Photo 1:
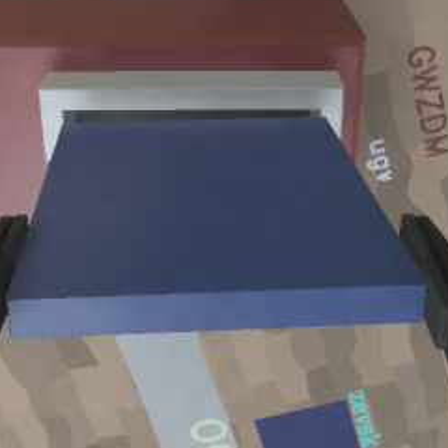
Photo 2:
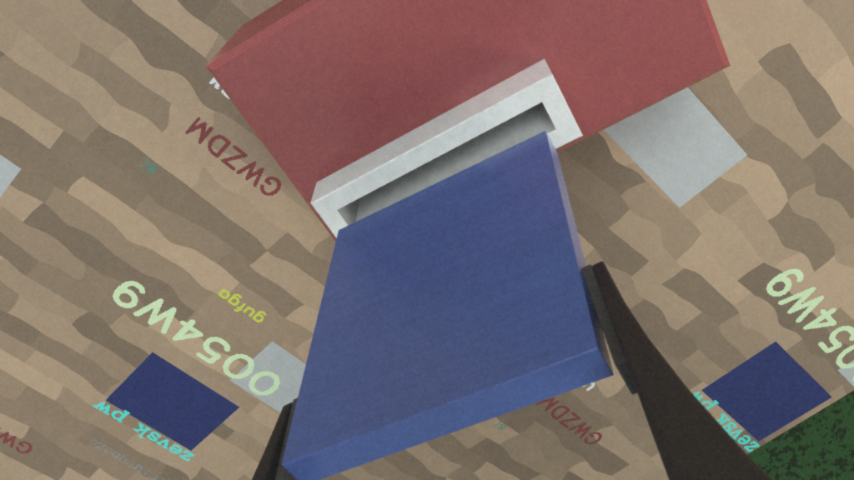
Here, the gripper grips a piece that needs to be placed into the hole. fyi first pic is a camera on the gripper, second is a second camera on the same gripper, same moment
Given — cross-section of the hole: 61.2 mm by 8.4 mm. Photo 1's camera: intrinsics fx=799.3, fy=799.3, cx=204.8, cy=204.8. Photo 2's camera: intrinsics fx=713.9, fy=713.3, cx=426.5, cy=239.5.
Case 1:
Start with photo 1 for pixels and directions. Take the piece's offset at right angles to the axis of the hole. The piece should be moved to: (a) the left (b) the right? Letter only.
a
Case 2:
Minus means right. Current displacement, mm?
-1.0 mm
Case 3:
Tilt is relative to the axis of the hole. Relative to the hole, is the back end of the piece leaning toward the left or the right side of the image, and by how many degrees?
Toward the right side, 4 degrees
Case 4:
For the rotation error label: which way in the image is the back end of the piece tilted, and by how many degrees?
Right, 4°
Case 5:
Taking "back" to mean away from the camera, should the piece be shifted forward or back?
back
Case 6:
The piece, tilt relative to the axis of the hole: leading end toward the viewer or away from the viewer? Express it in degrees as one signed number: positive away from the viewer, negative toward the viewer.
3
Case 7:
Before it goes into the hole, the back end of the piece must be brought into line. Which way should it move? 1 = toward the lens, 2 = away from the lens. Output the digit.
2
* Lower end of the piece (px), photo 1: (195, 133)
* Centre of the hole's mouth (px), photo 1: (191, 126)
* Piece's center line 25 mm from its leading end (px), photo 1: (200, 175)
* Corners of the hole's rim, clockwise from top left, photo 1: (61, 110), (320, 109), (318, 141), (65, 142)
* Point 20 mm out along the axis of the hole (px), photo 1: (189, 160)
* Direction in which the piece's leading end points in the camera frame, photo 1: [-0.06, -0.42, 0.91]
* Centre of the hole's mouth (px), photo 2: (443, 170)
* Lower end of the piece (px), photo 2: (443, 192)
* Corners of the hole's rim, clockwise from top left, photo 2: (336, 209), (542, 101), (556, 129), (353, 233)
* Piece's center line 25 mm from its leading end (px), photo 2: (441, 249)
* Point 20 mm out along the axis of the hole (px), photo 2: (445, 206)
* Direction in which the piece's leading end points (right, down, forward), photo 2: [0.03, -0.56, 0.82]
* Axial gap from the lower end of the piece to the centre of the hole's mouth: 8.8 mm
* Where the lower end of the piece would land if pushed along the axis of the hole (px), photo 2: (442, 177)
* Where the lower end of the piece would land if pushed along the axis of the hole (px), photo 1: (195, 119)
